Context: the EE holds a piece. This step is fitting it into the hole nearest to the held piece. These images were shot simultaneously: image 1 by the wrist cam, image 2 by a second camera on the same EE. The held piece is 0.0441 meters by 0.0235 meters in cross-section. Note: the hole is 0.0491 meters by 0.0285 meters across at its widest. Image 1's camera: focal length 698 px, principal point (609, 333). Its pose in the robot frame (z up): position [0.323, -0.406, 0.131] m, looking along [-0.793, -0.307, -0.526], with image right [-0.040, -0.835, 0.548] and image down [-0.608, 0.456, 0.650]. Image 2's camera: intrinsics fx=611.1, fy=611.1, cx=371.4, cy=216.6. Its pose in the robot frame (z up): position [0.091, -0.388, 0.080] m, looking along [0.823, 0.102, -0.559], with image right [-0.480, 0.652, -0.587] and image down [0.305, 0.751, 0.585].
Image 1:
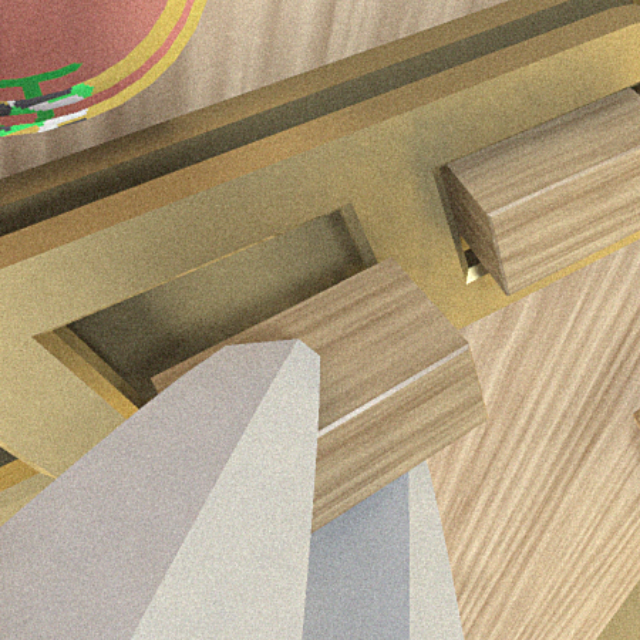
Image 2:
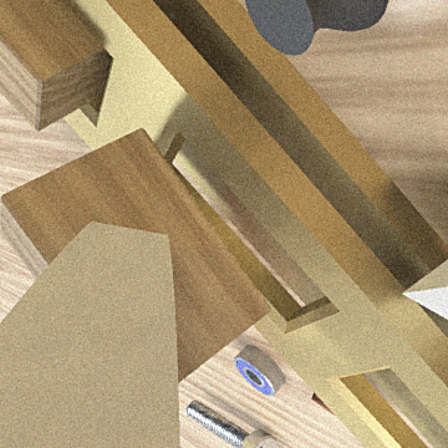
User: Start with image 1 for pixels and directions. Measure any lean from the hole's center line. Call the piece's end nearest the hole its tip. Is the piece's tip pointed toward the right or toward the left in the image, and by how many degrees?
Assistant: Toward the left, 6°
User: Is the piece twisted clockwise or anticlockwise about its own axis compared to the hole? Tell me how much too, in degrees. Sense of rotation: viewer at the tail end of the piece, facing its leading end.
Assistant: 3° clockwise
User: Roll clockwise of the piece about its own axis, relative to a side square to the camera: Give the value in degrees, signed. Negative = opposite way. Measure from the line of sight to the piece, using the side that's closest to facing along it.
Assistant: 3
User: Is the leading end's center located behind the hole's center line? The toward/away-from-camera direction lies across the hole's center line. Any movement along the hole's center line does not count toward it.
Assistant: yes
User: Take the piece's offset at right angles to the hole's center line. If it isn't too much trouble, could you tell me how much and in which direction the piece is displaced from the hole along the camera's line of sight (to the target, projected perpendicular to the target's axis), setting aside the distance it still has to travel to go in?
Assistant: 4.0 mm away from the camera
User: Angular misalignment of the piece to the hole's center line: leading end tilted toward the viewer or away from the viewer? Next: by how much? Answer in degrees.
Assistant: 1° away
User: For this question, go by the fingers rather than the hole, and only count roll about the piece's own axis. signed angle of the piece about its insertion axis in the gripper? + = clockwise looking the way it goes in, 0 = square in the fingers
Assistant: +16°
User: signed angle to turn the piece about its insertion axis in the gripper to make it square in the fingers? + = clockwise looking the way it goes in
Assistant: -16°
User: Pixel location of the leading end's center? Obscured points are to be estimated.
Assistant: (301, 352)
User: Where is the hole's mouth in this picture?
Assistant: (246, 324)
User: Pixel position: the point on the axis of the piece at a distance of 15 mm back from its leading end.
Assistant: (336, 402)
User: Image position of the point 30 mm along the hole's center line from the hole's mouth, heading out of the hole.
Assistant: (295, 441)
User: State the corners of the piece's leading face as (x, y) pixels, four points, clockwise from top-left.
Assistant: (154, 376), (388, 258), (414, 333), (214, 445)
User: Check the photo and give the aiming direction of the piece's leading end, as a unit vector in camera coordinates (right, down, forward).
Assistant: [-0.64, -0.59, 0.50]
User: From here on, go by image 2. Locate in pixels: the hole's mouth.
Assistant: (233, 239)
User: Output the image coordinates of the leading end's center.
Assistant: (193, 233)
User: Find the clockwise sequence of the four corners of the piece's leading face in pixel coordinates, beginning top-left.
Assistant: (145, 129), (270, 307), (235, 320), (125, 167)
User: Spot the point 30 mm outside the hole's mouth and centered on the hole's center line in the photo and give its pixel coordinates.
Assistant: (126, 329)
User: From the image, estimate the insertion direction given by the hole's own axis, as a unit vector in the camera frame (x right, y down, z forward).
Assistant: [0.59, -0.59, 0.56]
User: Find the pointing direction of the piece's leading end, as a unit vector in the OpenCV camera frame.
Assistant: [0.66, -0.50, 0.56]
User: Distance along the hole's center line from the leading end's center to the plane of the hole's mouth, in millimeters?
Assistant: 7.9 mm
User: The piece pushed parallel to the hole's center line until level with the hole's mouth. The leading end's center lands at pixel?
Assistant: (220, 212)
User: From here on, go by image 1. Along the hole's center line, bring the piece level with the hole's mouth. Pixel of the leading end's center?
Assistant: (288, 325)
